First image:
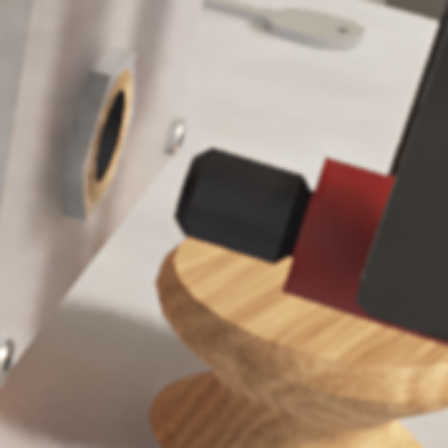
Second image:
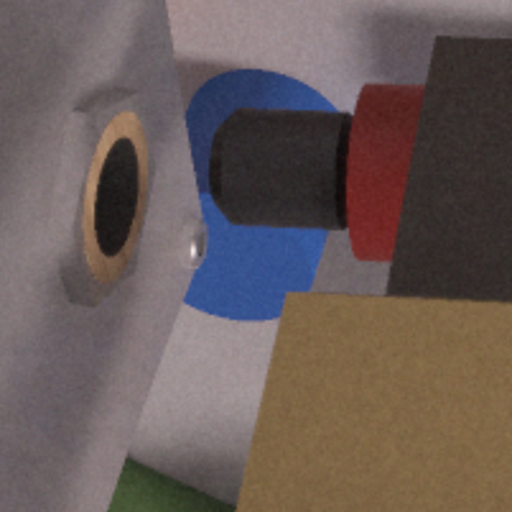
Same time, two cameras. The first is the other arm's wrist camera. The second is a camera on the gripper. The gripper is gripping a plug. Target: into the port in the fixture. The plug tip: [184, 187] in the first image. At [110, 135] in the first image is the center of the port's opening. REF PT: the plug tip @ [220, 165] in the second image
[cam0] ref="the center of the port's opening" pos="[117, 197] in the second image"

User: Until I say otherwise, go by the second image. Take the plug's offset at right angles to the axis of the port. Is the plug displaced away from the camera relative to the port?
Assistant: Yes

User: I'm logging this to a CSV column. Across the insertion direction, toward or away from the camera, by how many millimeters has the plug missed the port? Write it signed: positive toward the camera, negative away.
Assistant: -2.1

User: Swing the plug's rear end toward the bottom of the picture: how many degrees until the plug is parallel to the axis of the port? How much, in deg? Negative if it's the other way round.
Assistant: 5.0

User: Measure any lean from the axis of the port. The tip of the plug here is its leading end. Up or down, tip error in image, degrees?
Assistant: Down 5.0°
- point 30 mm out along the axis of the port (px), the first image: [371, 202]
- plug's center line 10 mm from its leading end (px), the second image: [321, 170]
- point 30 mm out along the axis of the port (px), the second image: [422, 240]
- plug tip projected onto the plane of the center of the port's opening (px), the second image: [130, 153]
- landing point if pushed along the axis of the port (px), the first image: [107, 166]

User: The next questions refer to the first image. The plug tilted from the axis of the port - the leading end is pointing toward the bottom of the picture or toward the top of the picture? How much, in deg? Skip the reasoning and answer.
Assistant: 2.9° up

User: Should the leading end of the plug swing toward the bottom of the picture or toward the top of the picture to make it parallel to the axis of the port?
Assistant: down
